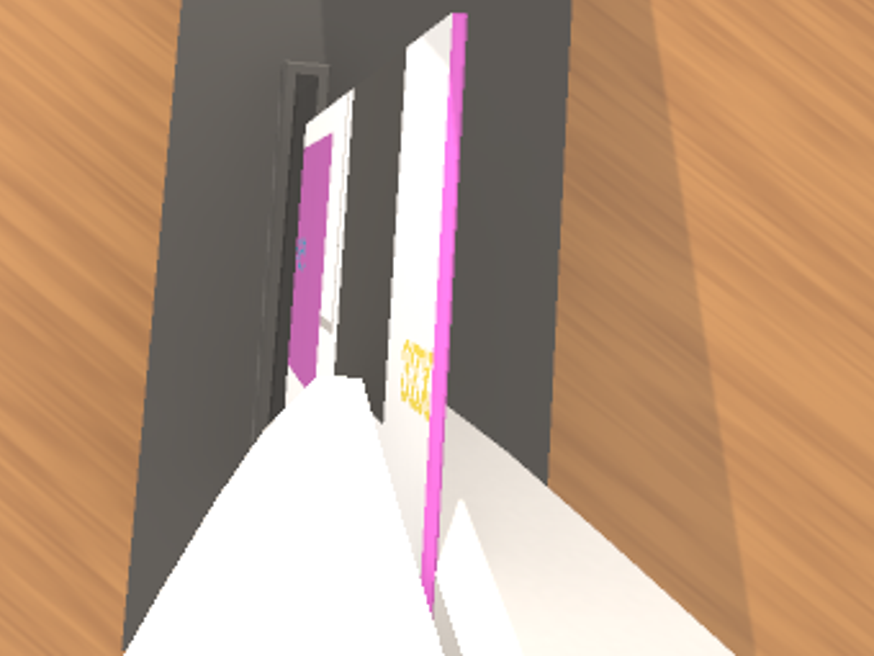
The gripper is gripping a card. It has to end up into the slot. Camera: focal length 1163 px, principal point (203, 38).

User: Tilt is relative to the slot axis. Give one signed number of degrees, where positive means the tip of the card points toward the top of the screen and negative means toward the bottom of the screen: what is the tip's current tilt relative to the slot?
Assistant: -2

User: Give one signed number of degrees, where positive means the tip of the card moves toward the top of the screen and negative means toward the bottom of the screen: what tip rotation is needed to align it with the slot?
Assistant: 2

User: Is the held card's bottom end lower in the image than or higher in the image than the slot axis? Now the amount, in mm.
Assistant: lower, 5.8 mm

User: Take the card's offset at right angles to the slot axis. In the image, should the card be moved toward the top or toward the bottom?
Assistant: Top

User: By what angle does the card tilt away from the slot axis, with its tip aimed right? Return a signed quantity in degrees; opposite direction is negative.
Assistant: -1

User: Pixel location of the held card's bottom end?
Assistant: (293, 331)

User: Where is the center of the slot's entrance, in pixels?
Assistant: (291, 285)

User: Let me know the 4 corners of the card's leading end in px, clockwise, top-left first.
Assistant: (305, 135), (311, 135), (281, 539), (274, 538)

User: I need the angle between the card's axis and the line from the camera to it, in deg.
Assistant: 8°

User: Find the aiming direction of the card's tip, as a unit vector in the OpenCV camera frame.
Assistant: [-0.02, 0.15, 0.99]

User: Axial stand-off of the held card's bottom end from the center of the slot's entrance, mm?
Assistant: Unclear from nearly end-on: roughly 0 to 11 mm. A look from the side would help.

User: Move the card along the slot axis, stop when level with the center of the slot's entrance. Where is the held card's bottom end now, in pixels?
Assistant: (292, 329)

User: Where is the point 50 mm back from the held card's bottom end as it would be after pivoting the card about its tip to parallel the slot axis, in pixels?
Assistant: (340, 405)

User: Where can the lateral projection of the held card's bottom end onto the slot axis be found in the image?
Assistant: (292, 286)
